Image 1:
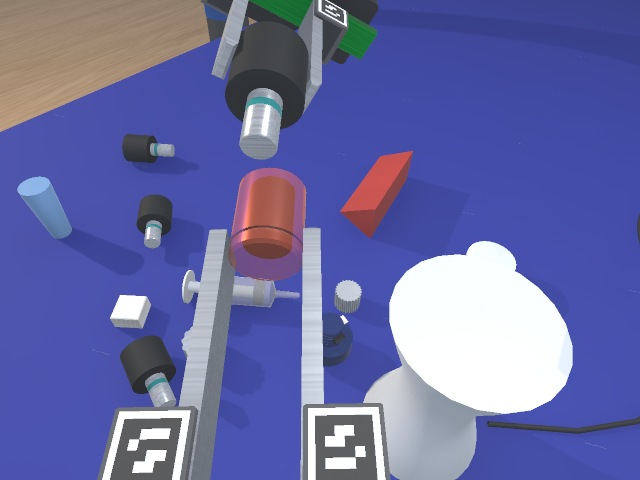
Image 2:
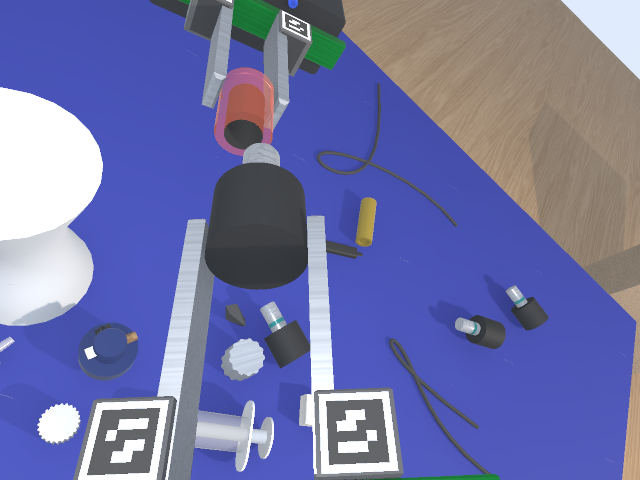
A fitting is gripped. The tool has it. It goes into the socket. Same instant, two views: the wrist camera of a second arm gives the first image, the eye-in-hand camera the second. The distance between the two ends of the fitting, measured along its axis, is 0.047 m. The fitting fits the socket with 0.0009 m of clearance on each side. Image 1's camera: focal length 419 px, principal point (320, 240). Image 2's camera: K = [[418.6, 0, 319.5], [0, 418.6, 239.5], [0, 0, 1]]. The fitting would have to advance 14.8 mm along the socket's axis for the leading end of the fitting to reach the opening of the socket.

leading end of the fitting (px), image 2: (261, 157)
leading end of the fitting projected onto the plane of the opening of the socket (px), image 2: (263, 129)
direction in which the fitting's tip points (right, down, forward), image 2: [-0.07, -0.74, 0.67]
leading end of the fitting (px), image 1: (258, 147)
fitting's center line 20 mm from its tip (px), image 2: (260, 195)
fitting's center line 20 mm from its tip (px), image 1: (264, 105)
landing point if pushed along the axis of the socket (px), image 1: (253, 179)
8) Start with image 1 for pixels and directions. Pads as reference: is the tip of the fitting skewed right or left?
right
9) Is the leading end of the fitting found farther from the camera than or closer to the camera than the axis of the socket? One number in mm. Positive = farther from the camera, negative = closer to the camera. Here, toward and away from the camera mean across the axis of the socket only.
-5
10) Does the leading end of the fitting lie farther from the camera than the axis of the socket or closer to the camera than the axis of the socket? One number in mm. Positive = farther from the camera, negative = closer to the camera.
-5
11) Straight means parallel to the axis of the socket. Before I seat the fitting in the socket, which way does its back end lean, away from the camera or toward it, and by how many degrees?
Toward the camera, by 7 degrees.
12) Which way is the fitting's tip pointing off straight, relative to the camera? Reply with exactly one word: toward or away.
away
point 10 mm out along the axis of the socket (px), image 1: (275, 170)
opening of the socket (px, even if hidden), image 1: (272, 192)
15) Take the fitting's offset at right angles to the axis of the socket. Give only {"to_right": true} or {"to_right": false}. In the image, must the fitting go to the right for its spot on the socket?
{"to_right": true}
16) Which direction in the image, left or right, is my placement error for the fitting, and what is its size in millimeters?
Left, 7 mm
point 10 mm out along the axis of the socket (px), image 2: (241, 153)
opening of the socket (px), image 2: (243, 135)
